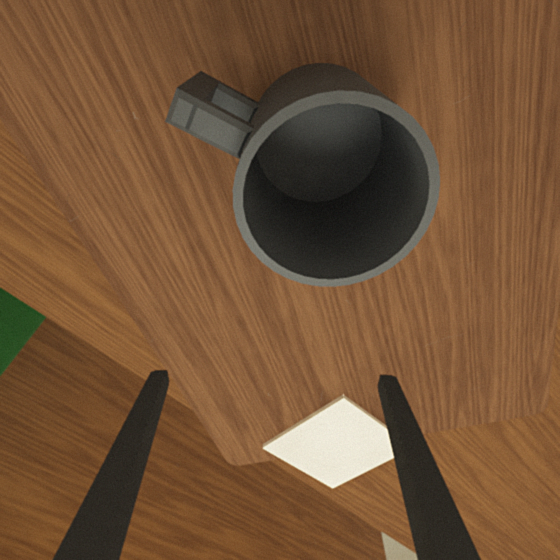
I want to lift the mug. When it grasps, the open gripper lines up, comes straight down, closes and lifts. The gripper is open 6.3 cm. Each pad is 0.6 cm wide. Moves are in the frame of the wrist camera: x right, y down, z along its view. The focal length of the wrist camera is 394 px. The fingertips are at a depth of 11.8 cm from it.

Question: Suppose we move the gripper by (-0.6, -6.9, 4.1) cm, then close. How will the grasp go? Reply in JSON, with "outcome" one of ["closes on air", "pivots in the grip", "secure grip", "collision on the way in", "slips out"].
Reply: {"outcome": "secure grip"}

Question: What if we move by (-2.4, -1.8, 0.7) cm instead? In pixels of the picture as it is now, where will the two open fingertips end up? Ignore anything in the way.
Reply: (98, 314) and (297, 318)

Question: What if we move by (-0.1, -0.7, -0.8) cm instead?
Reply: (158, 358) and (383, 362)

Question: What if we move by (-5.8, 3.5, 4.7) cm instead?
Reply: (62, 432) and (213, 435)

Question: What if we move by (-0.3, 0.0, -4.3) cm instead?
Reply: (89, 431) and (420, 437)

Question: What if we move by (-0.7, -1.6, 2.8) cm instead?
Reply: (170, 315) and (341, 319)

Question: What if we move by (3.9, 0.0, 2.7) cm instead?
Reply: (296, 357) and (467, 361)
